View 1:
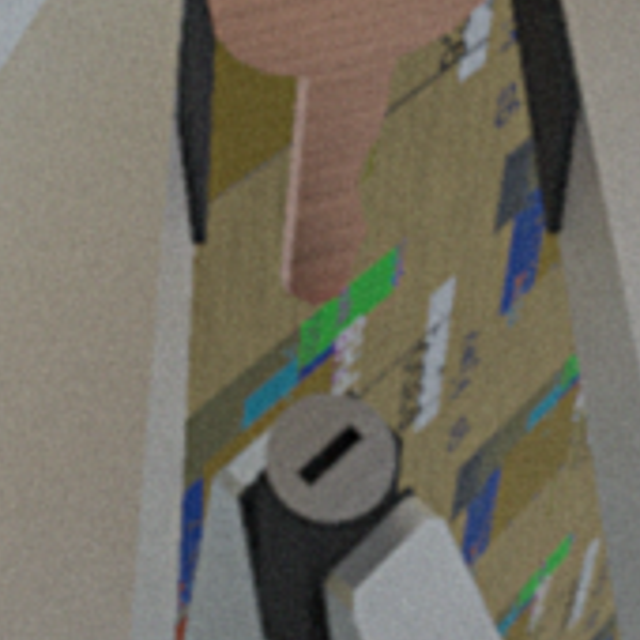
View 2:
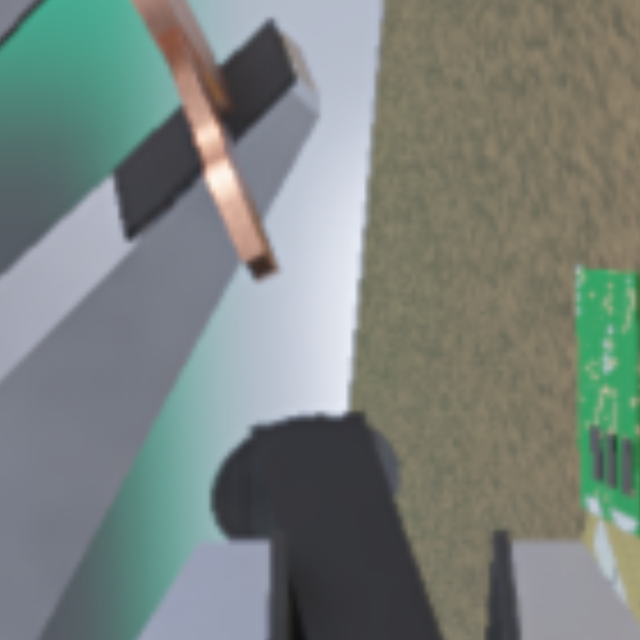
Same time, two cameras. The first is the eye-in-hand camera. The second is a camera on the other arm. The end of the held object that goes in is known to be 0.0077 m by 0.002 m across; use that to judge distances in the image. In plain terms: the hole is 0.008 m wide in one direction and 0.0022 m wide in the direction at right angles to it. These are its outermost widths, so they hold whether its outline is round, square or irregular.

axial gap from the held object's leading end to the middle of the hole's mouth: 28.6 mm
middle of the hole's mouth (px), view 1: x=330, y=455

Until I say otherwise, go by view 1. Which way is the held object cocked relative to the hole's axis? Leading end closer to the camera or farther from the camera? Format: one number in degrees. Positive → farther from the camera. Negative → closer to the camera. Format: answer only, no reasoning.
-0.2
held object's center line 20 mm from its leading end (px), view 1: x=337, y=161
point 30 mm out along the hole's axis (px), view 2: x=236, y=258

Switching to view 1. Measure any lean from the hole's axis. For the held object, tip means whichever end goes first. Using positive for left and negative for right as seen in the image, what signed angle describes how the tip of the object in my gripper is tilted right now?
3.4°
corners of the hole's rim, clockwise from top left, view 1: x=295, y=473, x=350, y=422, x=365, y=437, x=310, y=488
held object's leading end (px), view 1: x=321, y=292
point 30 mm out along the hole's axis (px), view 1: x=334, y=295
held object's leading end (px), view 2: x=259, y=267

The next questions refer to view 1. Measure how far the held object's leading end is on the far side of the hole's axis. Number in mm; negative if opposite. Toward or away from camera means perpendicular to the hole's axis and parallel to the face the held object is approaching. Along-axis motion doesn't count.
1.1

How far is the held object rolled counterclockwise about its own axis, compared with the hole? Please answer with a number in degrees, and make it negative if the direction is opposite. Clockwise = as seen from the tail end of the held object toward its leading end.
-24.3
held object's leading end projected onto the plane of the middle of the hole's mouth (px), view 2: x=329, y=487
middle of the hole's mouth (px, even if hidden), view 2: x=306, y=490
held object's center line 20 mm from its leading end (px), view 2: x=212, y=139
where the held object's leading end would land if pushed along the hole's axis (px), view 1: x=318, y=444
